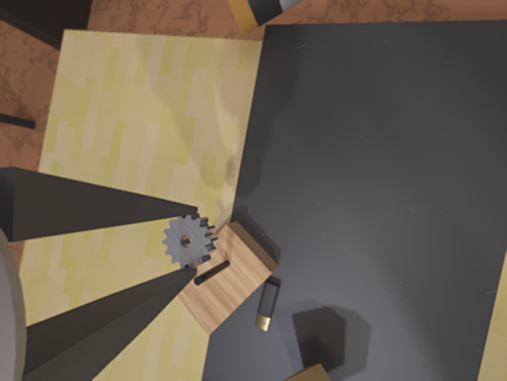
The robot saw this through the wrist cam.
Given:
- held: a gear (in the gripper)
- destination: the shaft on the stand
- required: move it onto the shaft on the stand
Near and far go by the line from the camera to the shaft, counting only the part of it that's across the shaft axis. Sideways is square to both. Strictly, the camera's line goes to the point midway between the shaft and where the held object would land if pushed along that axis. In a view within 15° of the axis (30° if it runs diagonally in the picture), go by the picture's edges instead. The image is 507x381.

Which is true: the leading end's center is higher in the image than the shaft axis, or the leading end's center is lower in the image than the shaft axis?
Higher
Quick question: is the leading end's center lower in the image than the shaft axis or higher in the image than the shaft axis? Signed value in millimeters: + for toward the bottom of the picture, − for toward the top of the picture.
-26.8
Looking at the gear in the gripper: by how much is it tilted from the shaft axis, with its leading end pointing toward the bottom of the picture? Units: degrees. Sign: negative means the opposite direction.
0
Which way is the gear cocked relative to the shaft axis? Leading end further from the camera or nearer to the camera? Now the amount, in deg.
0°
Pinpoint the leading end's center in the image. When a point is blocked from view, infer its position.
(194, 238)
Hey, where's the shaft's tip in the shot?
(197, 281)
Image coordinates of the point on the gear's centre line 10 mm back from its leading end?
(186, 241)
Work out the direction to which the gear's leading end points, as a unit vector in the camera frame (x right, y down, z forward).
[0.32, 0.02, 0.95]
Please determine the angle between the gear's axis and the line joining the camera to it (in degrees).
32°
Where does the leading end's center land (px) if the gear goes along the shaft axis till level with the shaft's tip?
(194, 238)
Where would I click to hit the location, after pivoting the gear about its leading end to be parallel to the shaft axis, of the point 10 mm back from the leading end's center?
(186, 241)
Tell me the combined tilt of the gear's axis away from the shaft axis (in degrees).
0°
